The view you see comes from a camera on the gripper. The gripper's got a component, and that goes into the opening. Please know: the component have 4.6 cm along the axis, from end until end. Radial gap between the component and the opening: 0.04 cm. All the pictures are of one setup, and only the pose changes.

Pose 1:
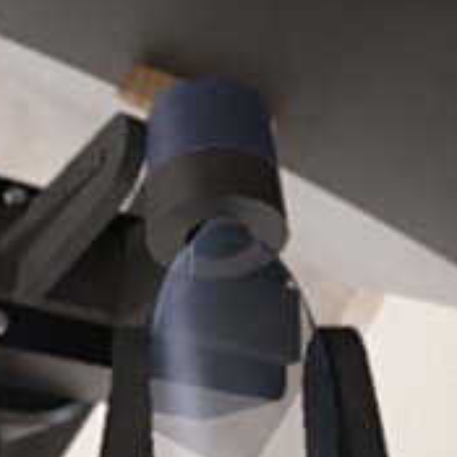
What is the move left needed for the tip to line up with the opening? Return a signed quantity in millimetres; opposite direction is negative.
0.6
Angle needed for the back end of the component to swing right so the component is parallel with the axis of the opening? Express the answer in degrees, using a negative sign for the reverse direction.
-1
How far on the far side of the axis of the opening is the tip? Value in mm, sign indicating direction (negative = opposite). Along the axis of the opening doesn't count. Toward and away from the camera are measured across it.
-2.8
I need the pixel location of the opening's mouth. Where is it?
(218, 240)
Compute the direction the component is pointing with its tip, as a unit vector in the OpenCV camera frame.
[0.03, -0.74, 0.67]

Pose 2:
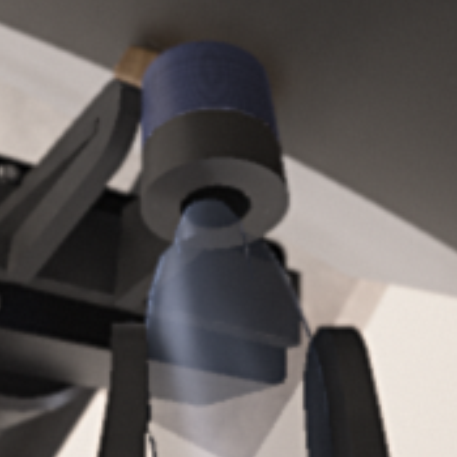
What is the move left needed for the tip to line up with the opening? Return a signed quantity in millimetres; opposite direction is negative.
-1.3
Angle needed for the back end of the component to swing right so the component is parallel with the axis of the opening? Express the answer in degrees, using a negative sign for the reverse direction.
-5
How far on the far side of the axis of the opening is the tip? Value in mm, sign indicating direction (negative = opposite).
-1.4
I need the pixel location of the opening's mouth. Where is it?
(215, 207)
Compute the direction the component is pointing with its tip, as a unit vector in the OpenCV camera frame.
[-0.07, -0.87, 0.48]

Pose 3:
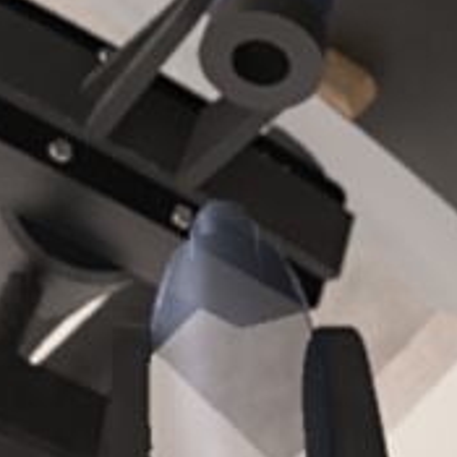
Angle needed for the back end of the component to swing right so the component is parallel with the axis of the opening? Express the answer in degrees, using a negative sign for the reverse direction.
-16
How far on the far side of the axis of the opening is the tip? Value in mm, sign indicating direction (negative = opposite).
2.2
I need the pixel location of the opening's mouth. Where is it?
(260, 64)
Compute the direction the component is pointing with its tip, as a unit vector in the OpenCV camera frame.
[0.01, -0.87, 0.49]

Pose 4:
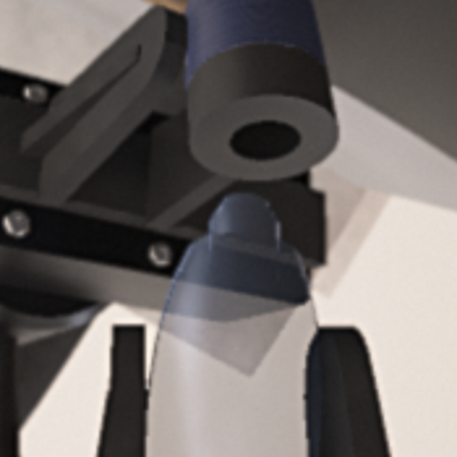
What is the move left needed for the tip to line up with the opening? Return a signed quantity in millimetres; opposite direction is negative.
-3.4
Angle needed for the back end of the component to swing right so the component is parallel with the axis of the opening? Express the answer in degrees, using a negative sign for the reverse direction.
6
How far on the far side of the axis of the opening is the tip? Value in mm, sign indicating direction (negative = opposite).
0.9
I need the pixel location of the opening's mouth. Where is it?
(265, 141)
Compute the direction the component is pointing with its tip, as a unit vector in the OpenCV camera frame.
[0.11, -0.93, 0.35]

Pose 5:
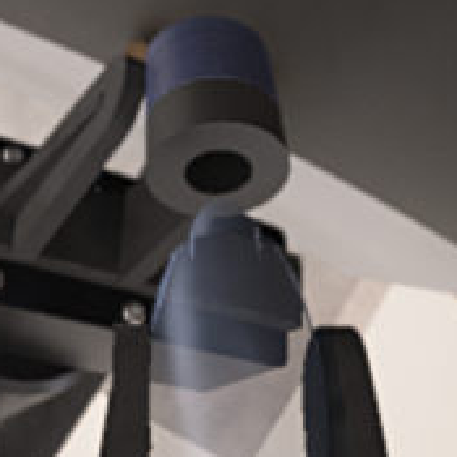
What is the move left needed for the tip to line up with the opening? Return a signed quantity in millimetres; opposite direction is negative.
0.0
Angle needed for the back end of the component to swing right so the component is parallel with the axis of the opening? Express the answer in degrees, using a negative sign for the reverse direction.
0
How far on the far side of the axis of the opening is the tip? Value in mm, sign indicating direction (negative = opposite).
0.0
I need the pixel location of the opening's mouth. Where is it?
(218, 173)
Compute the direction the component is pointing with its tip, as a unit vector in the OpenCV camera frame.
[0.01, -0.87, 0.49]

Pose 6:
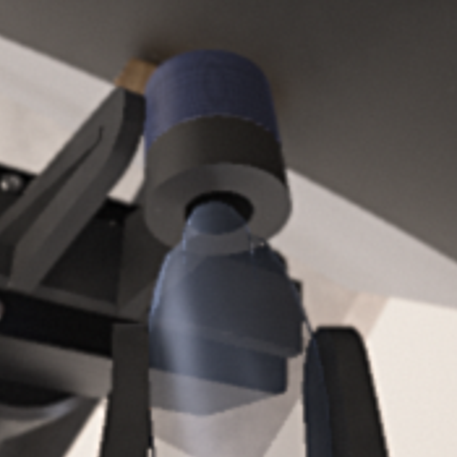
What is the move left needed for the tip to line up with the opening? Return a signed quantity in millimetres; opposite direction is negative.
-0.8
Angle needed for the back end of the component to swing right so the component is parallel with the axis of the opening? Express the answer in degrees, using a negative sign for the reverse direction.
-3
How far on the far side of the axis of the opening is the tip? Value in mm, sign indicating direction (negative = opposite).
-1.7
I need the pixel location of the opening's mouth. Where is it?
(218, 213)
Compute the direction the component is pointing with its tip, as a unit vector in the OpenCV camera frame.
[-0.03, -0.85, 0.52]
